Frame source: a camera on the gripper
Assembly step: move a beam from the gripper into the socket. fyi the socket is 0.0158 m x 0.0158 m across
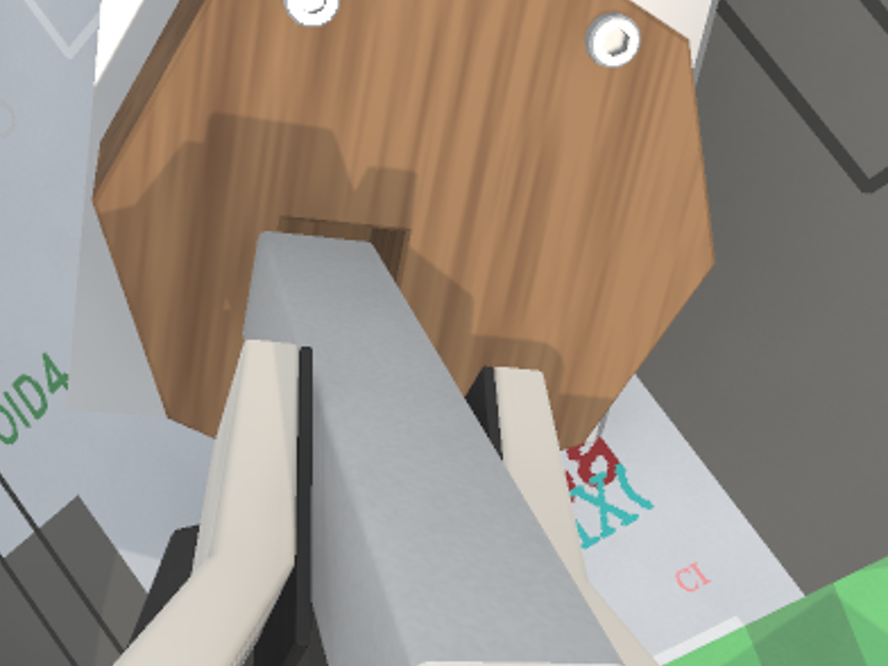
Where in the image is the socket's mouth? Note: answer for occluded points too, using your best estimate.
(336, 283)

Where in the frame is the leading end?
(308, 291)

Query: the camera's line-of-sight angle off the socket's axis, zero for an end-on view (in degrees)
25°

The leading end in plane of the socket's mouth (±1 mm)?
Yes

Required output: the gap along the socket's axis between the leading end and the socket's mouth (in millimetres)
0.7 mm

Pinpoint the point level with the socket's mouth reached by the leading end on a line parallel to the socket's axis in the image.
(307, 289)

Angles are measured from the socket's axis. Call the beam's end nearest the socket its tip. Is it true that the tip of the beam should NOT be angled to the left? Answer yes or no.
yes

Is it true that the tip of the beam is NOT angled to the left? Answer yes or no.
no

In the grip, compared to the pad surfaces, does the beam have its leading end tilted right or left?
Left

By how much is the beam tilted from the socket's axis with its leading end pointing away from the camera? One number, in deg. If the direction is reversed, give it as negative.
+1

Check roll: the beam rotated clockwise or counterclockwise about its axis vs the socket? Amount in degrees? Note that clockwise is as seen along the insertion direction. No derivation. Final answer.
Clockwise, 1°

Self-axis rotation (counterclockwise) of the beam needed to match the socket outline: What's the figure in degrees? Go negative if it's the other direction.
+1

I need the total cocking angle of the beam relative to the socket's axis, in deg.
3°
